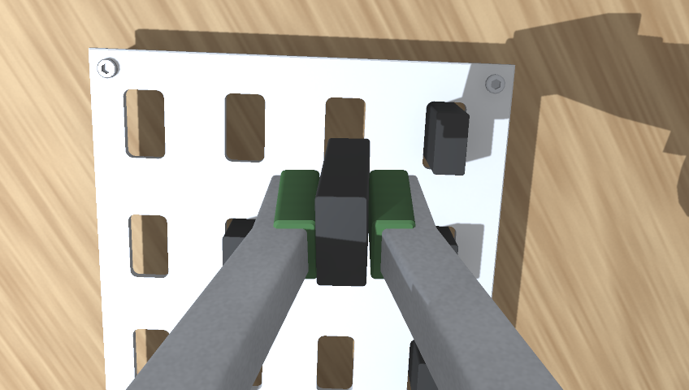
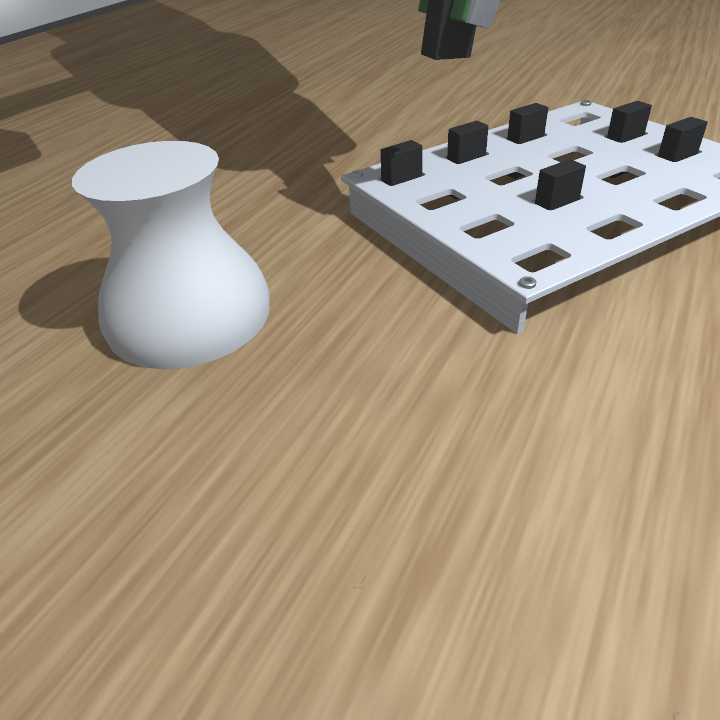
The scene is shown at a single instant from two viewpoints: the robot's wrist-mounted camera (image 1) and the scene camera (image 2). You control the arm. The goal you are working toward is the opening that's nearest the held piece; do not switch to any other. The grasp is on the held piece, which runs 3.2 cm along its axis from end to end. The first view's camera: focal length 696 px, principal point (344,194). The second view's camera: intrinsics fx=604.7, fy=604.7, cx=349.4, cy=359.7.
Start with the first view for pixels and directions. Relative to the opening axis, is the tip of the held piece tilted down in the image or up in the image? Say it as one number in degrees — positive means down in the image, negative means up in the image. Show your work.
Tip at (349,176)
30 mm back along its center line: (341,237)
If it were straight, that would be at (350,215)
The difference has a component of 22.5 px down in the image
At about 5.46 px/mm, that's 22.5 / 5.46 = 4.1 mm
Its back end leans asin(4.1 / 30) = 8° that way, so its tip points up in the image
So: -8

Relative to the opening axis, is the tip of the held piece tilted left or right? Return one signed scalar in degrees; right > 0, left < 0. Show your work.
Tip at (349,176)
30 mm back along its center line: (341,237)
If it were straight, that would be at (350,215)
The difference has a component of 8.4 px left
At about 5.72 px/mm, that's 8.4 / 5.72 = 1.5 mm
Its back end leans asin(1.5 / 30) = 3° that way, so its tip points right
So: 3
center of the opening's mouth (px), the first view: (344,132)
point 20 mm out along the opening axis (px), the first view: (344,144)
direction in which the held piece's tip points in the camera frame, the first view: [0.05, -0.38, 0.92]
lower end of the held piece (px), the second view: (445,55)
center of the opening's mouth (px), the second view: (441,199)
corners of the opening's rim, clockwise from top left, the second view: (413,200), (451,187), (468,197), (430,211)
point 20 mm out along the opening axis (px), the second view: (442,153)
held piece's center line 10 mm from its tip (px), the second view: (450,25)
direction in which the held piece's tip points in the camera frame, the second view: [-0.08, 0.78, 0.62]
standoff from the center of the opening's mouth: 55.9 mm
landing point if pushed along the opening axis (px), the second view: (440,198)
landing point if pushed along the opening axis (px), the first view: (347,133)

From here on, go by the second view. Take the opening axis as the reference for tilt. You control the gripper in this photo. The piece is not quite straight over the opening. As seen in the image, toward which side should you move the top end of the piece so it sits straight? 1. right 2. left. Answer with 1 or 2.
2

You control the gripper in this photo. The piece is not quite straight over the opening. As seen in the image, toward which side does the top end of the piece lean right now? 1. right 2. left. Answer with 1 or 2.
1
